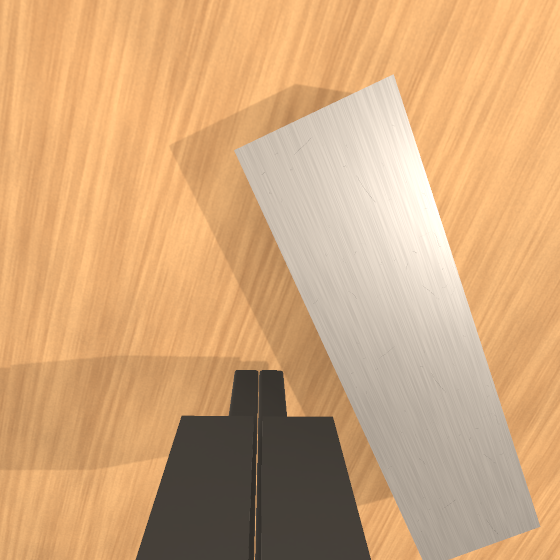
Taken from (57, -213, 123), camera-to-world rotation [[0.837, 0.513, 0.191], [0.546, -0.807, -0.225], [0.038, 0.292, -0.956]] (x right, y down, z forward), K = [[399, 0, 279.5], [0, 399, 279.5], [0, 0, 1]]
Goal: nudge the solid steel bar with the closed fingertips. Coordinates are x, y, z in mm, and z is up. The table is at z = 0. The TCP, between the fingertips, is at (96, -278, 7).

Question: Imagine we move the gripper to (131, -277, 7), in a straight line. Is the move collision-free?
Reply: No

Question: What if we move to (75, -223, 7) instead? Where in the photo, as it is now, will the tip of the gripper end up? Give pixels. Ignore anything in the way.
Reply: (297, 222)

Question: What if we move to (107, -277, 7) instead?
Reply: (288, 406)

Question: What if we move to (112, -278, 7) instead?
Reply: (297, 415)

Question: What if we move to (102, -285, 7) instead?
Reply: (261, 418)

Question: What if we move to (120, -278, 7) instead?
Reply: (317, 426)
